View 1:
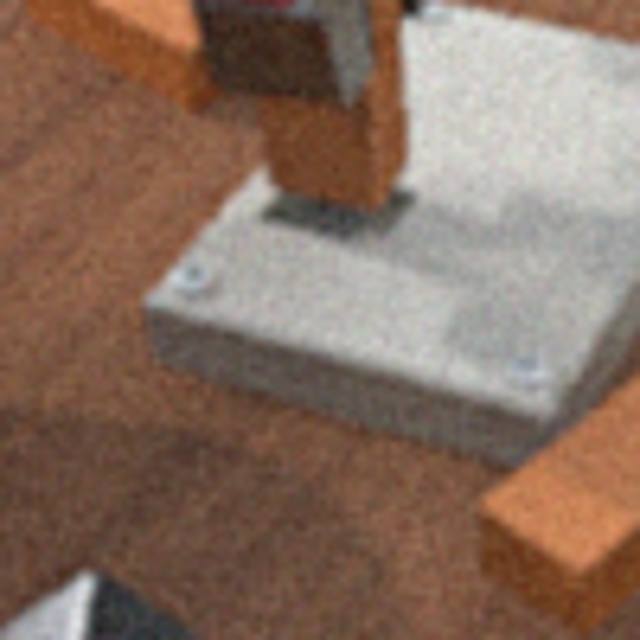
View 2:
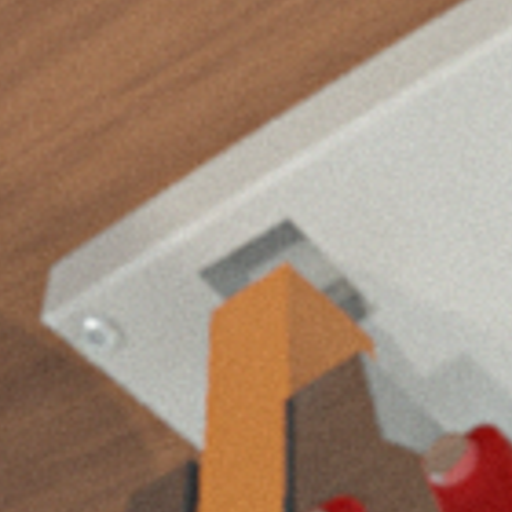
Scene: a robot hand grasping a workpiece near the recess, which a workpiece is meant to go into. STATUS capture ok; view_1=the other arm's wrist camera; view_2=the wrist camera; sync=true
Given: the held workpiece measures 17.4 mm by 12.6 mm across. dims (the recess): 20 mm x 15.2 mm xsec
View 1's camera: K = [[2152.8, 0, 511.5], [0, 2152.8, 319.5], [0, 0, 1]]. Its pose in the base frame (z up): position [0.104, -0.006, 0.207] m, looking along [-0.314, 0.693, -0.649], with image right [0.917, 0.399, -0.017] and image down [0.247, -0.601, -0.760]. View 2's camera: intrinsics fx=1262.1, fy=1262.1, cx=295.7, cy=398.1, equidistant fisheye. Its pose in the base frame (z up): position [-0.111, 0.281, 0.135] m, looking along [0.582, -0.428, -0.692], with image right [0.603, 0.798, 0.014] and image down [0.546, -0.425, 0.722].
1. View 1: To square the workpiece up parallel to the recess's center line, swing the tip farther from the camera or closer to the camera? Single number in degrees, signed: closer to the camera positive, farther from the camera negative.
0

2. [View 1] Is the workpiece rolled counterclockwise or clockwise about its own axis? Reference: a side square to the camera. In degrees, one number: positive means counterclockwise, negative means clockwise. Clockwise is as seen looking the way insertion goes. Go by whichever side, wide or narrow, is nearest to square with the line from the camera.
-27
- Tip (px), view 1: (340, 177)
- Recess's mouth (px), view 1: (338, 206)
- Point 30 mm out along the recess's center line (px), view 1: (323, 35)
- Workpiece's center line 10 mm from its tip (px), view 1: (335, 121)
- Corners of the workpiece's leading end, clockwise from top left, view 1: (304, 142), (411, 164), (377, 214), (268, 190)
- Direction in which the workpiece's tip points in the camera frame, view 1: [0.02, 0.76, 0.65]
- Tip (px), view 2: (293, 323)
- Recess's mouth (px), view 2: (289, 292)
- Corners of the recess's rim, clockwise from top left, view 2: (194, 273), (289, 215), (380, 310), (289, 360)
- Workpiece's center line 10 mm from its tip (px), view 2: (294, 379)
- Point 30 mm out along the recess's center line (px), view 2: (291, 467)
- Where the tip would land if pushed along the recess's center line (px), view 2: (292, 295)
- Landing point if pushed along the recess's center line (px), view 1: (342, 207)
